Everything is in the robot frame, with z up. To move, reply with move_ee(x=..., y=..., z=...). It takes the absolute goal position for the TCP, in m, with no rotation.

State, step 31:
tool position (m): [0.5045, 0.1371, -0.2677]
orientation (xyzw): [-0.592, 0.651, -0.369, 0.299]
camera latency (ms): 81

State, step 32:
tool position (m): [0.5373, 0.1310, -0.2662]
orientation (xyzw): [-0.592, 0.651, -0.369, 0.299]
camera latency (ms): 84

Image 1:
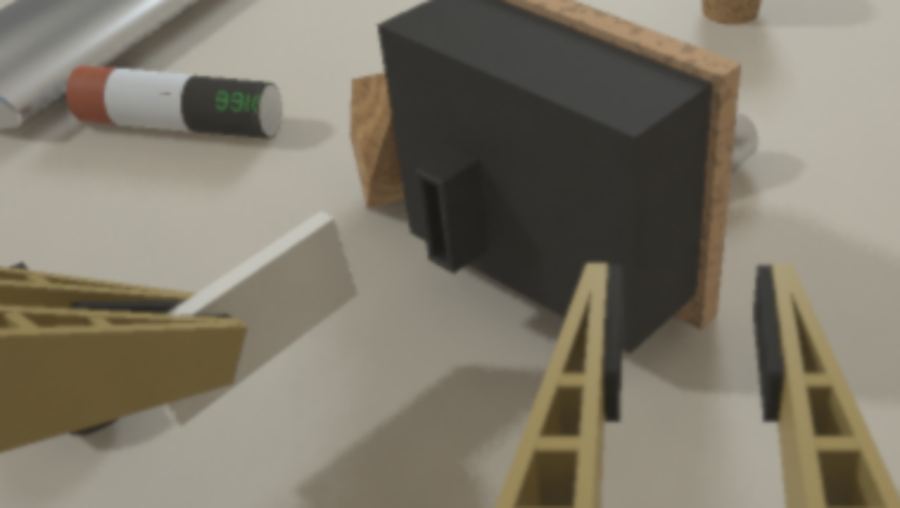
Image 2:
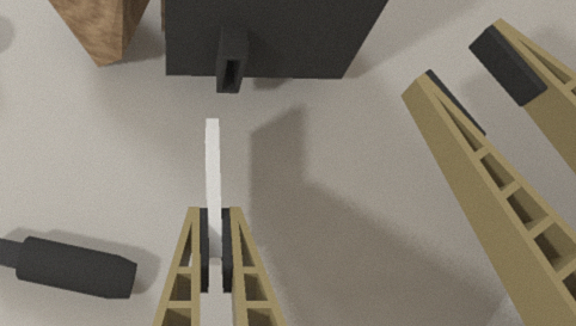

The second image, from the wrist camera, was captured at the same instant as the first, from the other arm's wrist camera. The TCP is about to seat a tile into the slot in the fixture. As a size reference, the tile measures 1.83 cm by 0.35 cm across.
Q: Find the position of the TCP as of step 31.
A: [0.5045, 0.1371, -0.2677]
